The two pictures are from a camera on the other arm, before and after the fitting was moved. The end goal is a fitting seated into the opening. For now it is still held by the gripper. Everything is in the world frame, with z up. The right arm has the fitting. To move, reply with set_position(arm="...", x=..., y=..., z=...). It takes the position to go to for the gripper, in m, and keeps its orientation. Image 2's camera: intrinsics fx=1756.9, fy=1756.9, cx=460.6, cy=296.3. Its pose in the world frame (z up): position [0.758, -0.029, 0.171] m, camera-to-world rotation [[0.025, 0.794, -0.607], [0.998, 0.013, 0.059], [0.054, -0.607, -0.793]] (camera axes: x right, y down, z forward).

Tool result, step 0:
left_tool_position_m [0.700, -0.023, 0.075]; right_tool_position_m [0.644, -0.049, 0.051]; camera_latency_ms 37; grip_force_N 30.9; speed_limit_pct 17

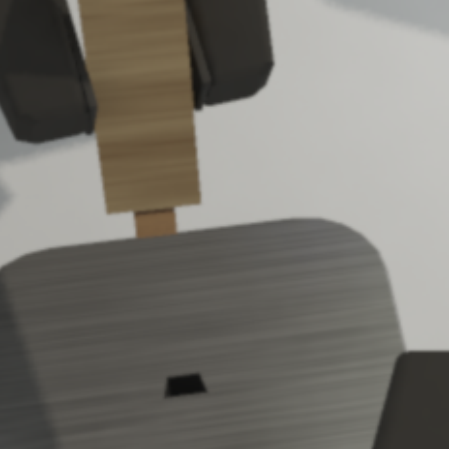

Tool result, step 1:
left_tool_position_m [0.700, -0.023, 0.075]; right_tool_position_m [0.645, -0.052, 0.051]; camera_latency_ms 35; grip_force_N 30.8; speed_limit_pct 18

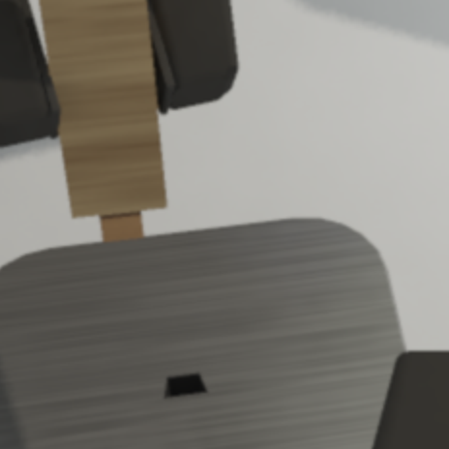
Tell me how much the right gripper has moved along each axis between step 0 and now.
[0.001, -0.003, 0.000]

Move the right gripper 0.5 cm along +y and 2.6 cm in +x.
set_position(arm="right", x=0.671, y=-0.047, z=0.051)
